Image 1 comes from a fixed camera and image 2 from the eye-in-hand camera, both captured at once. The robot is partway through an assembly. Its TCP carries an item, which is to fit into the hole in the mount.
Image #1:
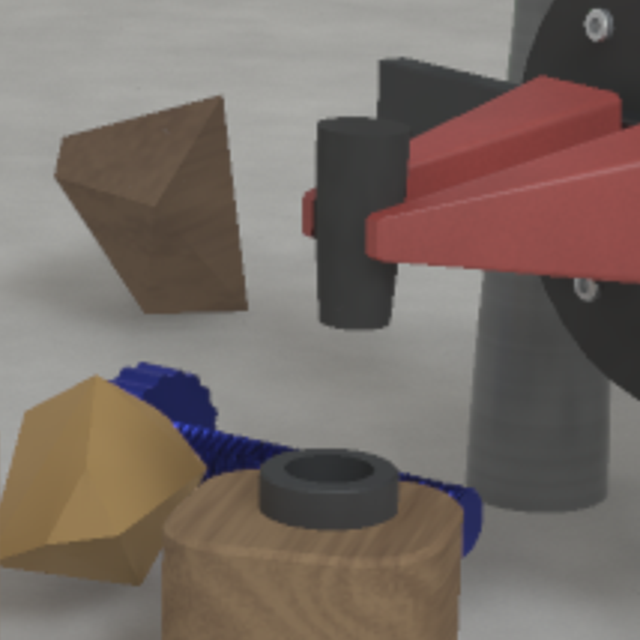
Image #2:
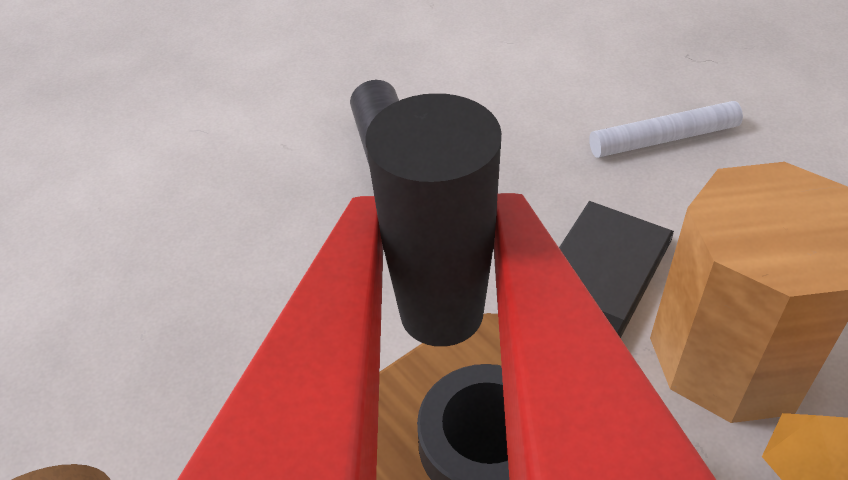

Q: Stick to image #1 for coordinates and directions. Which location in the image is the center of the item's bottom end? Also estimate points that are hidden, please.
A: [354, 320]
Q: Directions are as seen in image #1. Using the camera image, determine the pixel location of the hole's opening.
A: [329, 468]
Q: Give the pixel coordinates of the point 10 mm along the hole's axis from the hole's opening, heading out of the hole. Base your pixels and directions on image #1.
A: [331, 398]
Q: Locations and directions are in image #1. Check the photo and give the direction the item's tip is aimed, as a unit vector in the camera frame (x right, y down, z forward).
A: [-0.06, 0.97, 0.23]
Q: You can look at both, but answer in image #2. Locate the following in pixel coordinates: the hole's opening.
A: [488, 421]
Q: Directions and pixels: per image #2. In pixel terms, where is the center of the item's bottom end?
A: [441, 312]
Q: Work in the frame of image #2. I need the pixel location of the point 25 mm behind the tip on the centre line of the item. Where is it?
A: [433, 145]
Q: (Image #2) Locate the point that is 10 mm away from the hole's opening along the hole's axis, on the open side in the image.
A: [490, 379]
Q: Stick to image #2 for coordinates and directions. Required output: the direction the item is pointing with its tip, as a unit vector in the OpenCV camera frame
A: [0.05, 0.68, 0.73]
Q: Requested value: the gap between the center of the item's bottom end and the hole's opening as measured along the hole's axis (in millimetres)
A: 22 mm
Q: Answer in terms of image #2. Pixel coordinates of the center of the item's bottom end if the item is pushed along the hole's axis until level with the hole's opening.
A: [444, 415]
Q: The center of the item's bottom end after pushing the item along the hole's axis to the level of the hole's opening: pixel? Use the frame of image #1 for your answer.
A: [349, 481]
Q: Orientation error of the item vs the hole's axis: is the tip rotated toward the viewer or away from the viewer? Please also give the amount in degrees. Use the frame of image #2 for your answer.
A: away, 1°
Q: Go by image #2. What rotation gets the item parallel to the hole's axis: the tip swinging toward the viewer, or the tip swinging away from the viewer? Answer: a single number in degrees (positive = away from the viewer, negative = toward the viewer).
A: -1
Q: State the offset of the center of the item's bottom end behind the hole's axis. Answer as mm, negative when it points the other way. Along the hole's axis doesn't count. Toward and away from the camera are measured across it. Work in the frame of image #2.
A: 1
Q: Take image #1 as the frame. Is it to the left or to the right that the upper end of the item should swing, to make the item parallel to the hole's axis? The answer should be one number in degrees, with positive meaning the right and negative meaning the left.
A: -1
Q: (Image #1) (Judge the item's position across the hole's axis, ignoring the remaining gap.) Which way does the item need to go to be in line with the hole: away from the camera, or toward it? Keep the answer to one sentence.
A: It needs to go away from the camera.
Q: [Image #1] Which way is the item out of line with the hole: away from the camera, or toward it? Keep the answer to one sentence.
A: It is out of line toward the camera.
